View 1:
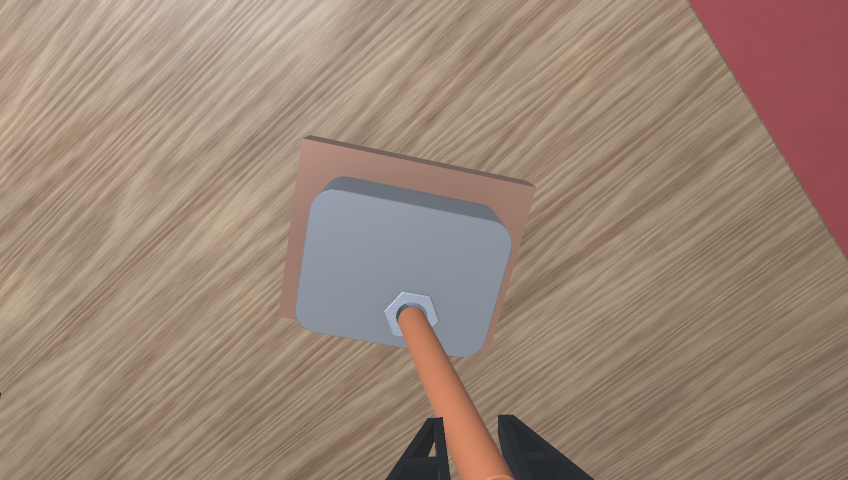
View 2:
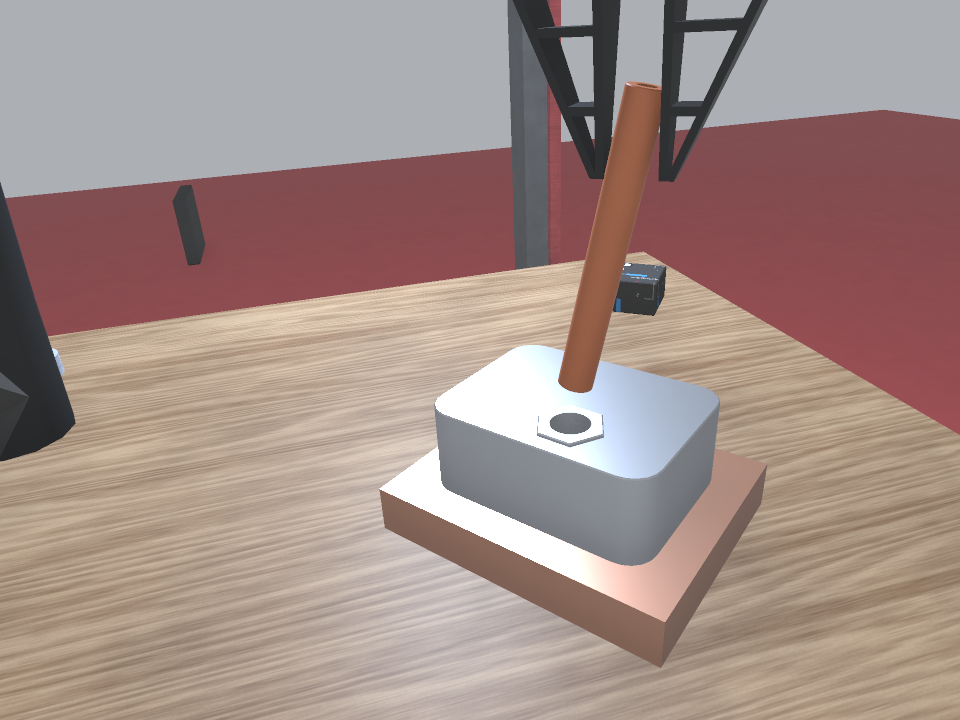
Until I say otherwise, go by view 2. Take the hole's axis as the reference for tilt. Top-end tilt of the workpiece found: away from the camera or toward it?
The top end is tilted 2.3° toward the camera.
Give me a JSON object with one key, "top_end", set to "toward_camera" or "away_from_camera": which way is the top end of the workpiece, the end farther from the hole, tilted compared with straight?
{"top_end": "toward_camera"}
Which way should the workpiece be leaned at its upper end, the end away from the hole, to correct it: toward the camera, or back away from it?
Back away from it
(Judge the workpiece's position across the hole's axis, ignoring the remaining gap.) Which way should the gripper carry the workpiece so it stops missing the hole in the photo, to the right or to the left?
It should carry it to the left.
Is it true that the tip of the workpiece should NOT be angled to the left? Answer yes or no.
yes
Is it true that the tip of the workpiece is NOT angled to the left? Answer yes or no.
no
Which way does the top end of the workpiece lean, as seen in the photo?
Right
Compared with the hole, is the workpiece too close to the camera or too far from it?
Too far
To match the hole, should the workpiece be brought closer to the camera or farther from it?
Closer
